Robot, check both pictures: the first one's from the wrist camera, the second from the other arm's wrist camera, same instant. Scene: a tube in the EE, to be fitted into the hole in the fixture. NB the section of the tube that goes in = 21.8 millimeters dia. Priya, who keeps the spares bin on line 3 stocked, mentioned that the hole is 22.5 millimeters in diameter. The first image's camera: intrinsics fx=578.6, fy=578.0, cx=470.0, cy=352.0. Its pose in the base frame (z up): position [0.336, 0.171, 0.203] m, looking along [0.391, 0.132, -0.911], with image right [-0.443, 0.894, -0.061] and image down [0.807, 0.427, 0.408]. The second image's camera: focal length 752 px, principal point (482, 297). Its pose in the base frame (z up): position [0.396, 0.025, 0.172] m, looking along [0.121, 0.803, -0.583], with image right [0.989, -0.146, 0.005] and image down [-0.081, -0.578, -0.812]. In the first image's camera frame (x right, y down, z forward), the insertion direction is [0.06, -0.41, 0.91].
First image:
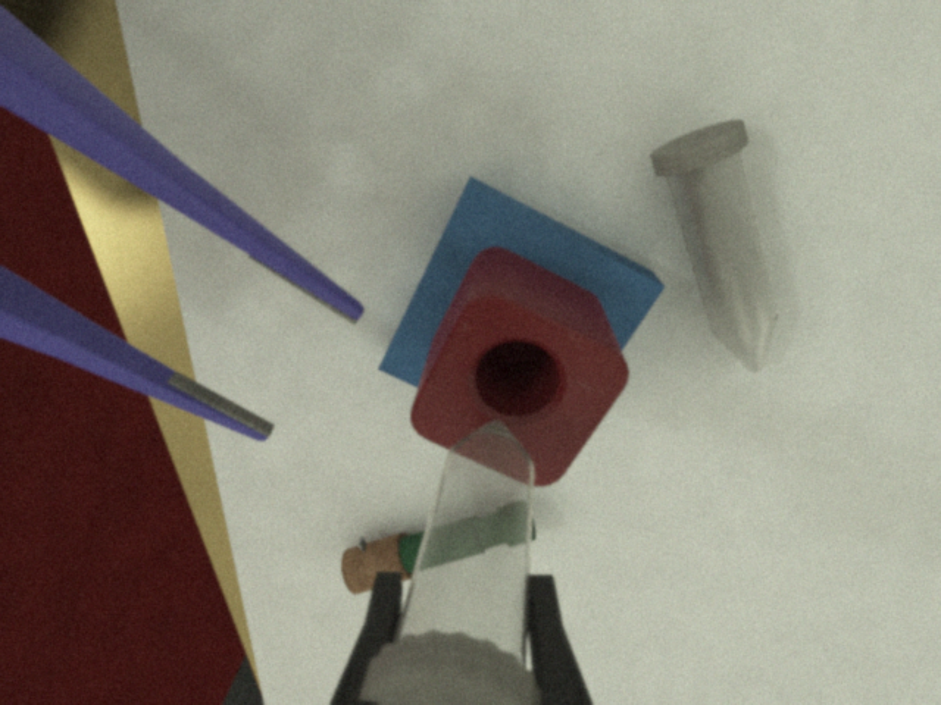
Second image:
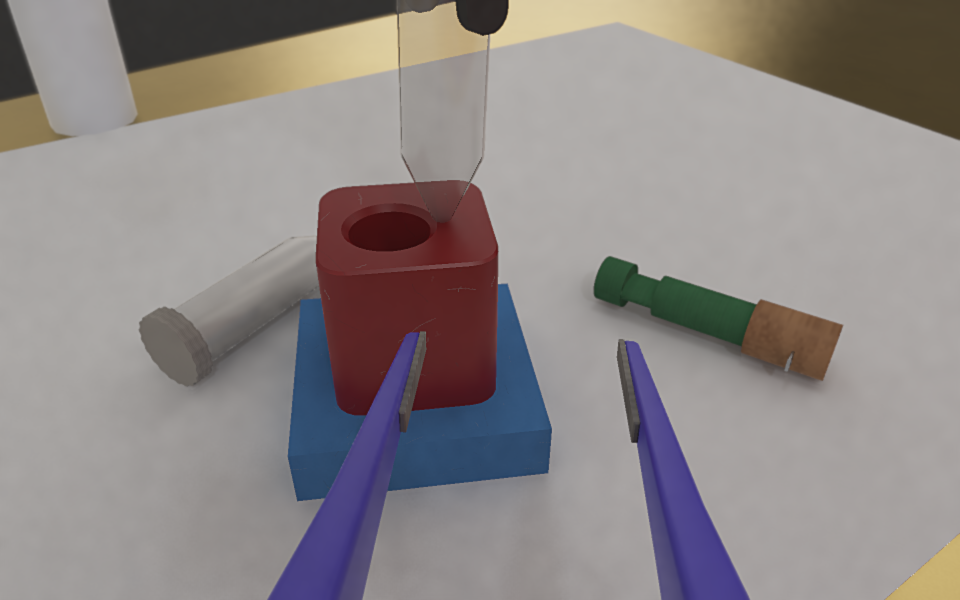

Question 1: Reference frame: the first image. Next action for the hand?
Tilt the tube's rear end 4 degrees right, pivoting on its leading end. Shift the tube 5.5 mm right and 13.6 mm to the near side. Then guide it straight in.

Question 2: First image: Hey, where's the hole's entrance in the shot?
(516, 382)

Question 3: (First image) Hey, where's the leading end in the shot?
(495, 428)

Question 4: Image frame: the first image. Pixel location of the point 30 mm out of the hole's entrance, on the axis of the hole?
(518, 446)

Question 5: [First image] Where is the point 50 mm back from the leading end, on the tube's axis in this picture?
(473, 565)

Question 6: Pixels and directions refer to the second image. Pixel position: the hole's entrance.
(389, 226)

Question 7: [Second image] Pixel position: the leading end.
(441, 217)

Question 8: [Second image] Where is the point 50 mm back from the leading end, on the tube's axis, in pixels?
(444, 36)

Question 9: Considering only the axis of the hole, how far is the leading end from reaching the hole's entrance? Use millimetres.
1.0 mm

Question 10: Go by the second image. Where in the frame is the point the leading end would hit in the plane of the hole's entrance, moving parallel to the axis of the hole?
(442, 220)

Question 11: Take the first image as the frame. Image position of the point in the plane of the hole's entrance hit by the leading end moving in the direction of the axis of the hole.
(495, 427)
